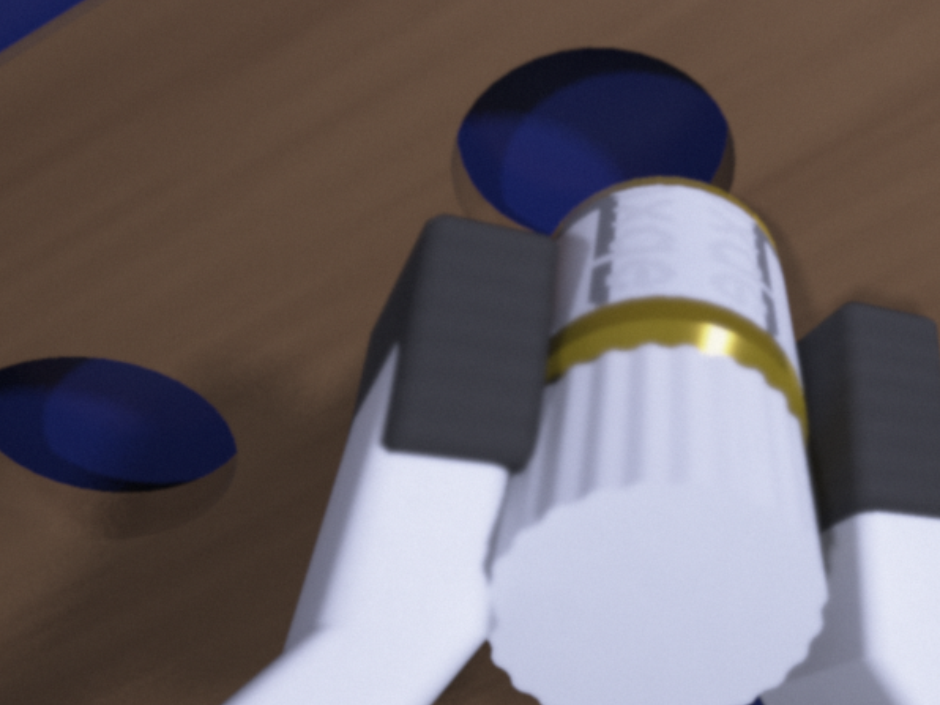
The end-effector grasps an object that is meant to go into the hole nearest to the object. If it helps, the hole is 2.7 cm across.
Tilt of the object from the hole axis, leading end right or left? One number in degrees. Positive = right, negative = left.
4
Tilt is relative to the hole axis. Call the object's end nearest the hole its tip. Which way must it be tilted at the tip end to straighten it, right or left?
left
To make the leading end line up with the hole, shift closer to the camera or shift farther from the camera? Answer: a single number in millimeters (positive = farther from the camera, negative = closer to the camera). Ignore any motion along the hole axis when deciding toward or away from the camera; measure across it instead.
-2
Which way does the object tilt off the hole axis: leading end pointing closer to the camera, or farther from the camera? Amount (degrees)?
7° farther
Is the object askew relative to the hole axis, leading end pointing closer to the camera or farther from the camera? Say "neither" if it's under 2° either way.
farther
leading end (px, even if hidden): [662, 270]
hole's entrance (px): [597, 170]
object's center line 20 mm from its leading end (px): [659, 423]
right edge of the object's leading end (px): [755, 264]
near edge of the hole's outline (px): [585, 47]
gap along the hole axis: 13 mm
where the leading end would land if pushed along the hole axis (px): [652, 186]
